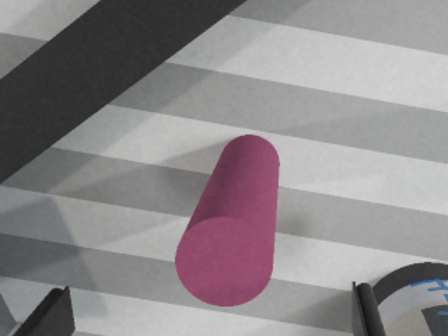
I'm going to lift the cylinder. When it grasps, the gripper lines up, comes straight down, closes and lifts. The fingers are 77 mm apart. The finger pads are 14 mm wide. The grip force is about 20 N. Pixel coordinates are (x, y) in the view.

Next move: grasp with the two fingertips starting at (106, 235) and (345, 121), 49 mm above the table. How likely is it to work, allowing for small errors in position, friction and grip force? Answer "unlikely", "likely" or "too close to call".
too close to call
